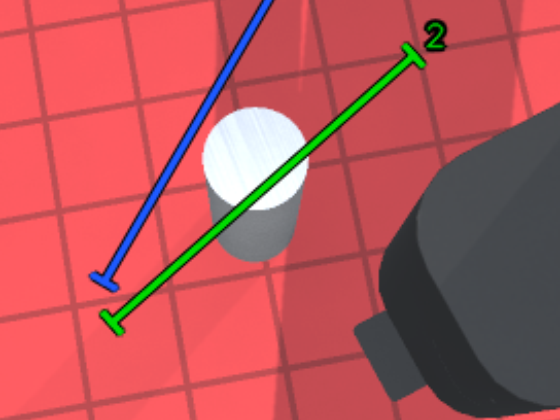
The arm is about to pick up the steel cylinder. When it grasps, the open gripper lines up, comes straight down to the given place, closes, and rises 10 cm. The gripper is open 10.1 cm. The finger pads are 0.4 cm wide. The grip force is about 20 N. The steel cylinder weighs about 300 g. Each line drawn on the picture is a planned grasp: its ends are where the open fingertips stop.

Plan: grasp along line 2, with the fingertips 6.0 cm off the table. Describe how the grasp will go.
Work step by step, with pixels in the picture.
Open fingertips: (111, 322) and (413, 55)
Way in: clear.
The fingers overlap it by 2.4 cm from their tips.
Width at the pads: 2.3 cm
Once gripped, the pads press on it head-on.
Weight: about 300 g
Center of mass: (254, 193), 0.3 cm horizontally from the middle of where it's gripped
The pads can hold that.
Answer: It's held firmly, and lifts cleanly.
